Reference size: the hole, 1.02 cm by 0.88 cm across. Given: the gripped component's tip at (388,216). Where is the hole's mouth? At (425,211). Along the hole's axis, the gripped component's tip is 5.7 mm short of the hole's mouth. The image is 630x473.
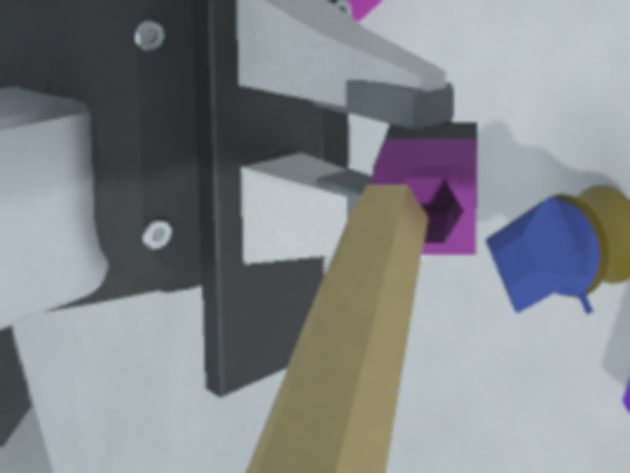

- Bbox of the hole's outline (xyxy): [387, 177, 461, 243]
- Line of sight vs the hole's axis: 19.5°
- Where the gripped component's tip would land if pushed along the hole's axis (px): (392,201)
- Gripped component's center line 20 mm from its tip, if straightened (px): (369,282)
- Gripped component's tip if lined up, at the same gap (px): (422,226)
